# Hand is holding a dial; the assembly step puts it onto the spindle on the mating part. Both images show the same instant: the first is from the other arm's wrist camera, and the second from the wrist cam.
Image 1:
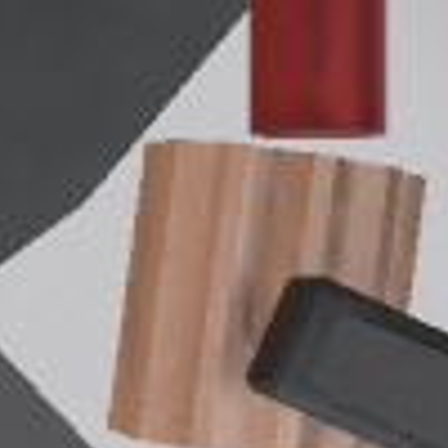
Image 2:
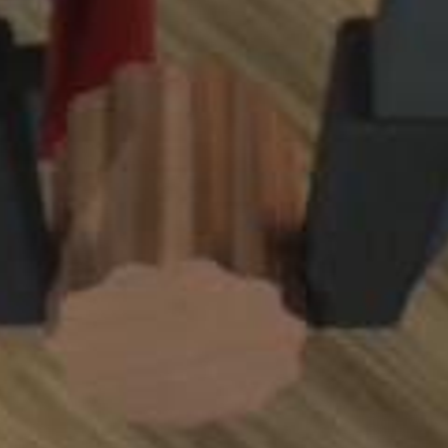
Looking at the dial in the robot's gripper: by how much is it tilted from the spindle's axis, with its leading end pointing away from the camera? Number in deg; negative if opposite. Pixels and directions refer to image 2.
-7.8
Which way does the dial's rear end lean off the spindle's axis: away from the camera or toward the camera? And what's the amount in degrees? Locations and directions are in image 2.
Away, 7.8 deg
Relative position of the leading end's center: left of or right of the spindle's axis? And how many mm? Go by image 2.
Right, 6 mm
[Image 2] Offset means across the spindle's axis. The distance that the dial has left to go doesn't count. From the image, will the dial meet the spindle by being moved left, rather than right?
Yes
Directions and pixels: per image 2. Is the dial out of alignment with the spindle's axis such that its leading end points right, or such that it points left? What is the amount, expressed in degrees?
Right, 0.1 deg
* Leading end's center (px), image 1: (286, 161)
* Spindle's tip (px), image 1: (317, 135)
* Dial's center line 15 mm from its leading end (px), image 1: (254, 402)
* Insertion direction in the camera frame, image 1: [0.00, -1.00, -0.01]
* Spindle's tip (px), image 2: (97, 137)
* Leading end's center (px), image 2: (176, 155)
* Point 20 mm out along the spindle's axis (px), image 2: (91, 327)
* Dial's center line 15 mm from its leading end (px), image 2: (176, 317)
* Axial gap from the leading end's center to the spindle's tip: 1 mm
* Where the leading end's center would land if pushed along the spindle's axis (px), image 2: (176, 144)
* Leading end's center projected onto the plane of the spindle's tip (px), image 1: (286, 140)
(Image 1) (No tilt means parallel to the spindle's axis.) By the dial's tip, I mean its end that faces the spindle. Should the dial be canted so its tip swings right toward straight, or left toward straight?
Left
